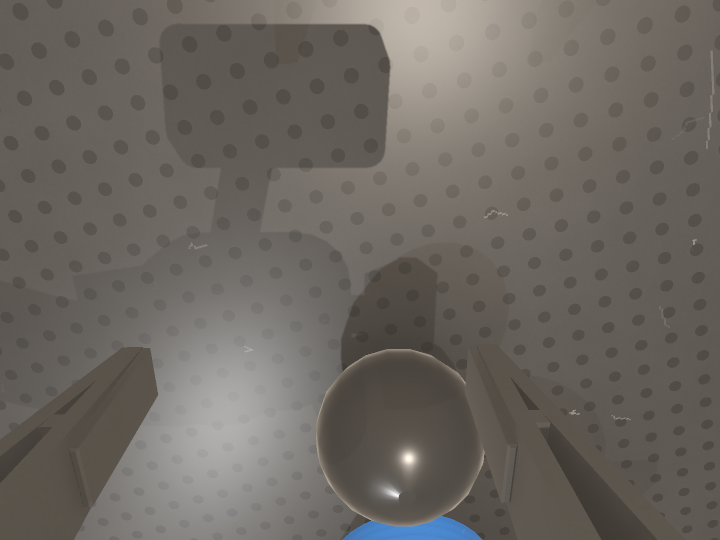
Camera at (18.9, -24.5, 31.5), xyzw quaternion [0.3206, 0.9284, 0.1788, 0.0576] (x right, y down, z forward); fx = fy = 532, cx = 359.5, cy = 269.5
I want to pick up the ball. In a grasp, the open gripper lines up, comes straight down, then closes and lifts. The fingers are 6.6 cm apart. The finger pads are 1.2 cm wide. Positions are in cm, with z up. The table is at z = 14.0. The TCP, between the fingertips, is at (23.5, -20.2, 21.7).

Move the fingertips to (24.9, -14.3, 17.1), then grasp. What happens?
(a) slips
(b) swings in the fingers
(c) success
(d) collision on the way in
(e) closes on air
c
